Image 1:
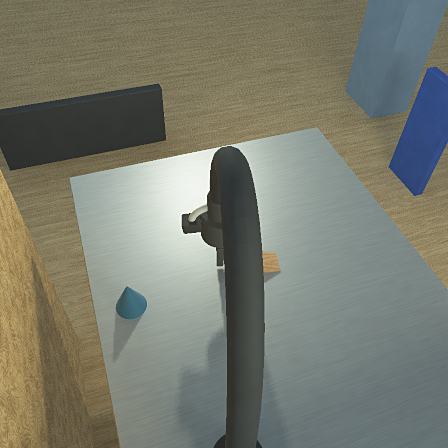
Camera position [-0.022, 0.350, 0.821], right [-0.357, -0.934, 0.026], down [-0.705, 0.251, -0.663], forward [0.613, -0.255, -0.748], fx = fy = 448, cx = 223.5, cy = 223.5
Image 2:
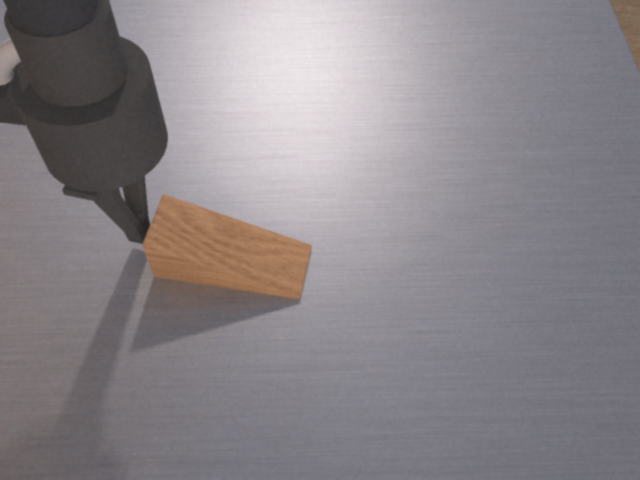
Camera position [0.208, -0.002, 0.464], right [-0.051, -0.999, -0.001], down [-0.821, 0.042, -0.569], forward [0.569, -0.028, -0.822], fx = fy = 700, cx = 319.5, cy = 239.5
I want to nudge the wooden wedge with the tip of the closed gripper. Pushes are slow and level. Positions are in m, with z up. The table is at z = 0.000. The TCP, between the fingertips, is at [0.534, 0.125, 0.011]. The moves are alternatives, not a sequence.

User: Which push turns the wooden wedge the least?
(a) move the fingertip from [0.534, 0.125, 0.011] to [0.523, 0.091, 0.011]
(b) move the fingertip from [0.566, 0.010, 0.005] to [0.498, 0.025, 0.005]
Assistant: (a)
